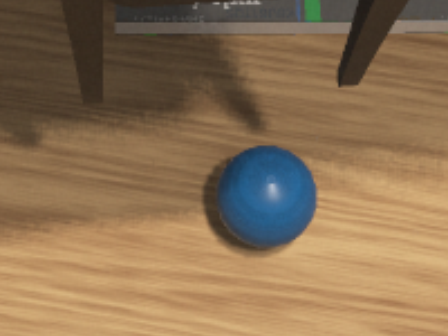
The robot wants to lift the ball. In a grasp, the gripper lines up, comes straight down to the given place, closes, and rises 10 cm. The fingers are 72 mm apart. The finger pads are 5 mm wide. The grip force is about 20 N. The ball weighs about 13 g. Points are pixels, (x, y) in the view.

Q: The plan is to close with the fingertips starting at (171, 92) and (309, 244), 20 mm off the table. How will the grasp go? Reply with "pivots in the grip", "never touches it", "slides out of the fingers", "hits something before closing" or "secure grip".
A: secure grip
